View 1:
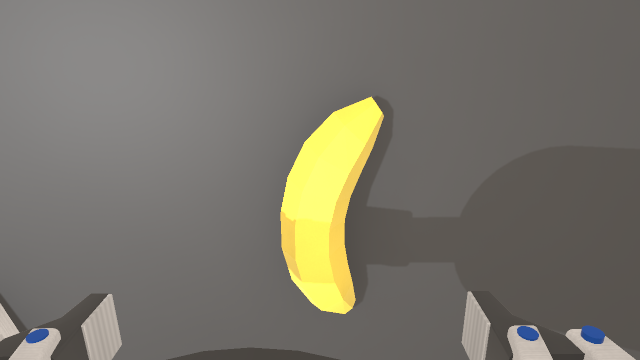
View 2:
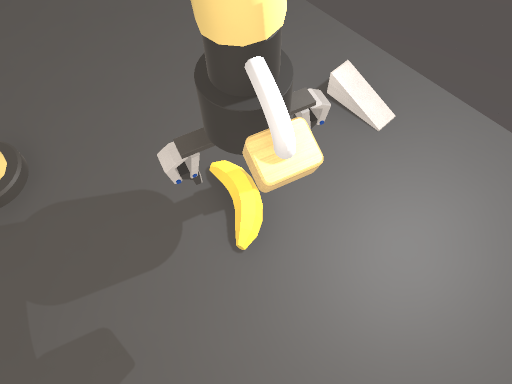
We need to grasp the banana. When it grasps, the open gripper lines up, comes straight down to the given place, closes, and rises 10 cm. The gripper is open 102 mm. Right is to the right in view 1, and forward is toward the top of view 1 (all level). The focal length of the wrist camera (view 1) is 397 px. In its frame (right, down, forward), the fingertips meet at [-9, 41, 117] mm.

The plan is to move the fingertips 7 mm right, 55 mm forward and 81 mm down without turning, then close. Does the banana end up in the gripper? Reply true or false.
false

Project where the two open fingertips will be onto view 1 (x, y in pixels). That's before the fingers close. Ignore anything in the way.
[203, 98] and [432, 96]

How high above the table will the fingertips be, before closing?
13 mm

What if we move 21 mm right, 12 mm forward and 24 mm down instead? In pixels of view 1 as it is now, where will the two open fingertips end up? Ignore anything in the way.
[208, 244] and [507, 242]
